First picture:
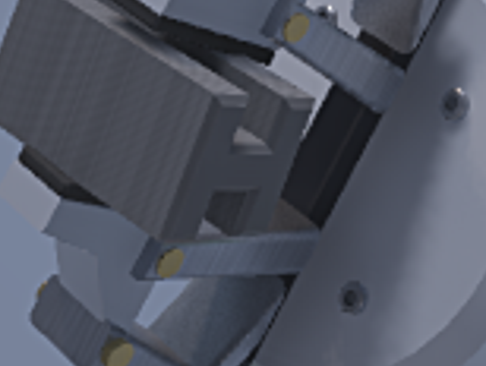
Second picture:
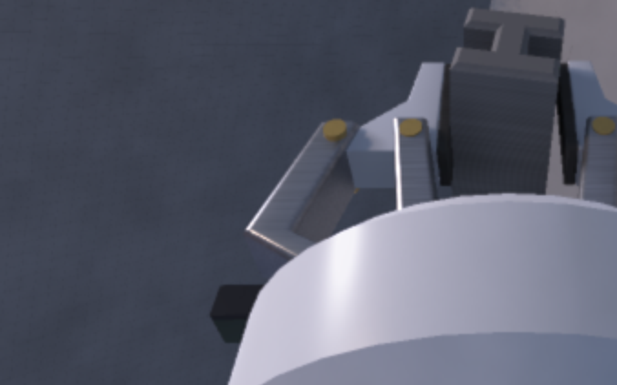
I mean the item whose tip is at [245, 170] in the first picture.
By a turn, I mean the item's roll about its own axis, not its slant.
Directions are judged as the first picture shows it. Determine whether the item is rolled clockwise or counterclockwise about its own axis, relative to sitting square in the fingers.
counterclockwise

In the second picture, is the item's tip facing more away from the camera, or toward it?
away

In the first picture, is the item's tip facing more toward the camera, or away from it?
toward
